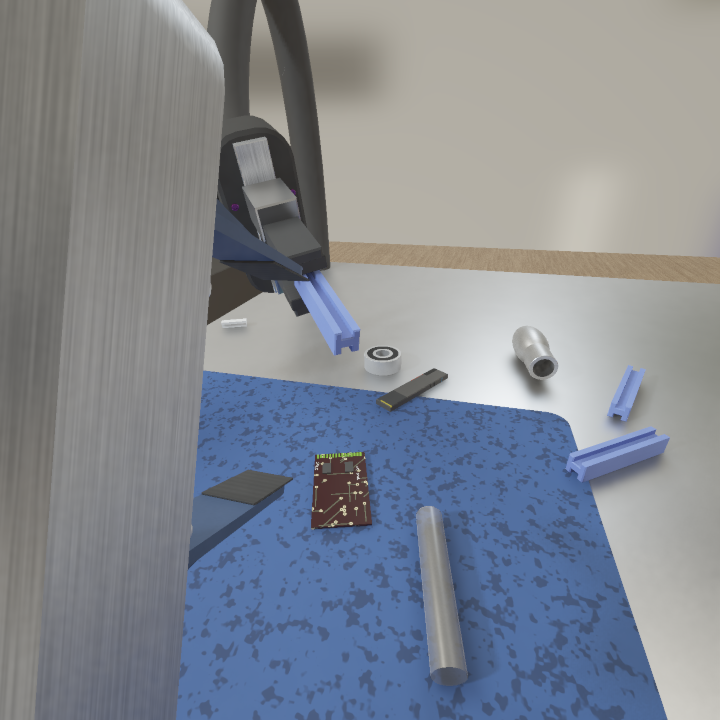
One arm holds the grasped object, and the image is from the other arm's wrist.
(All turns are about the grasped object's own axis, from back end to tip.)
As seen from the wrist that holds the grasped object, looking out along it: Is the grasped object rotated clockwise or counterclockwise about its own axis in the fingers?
Counterclockwise
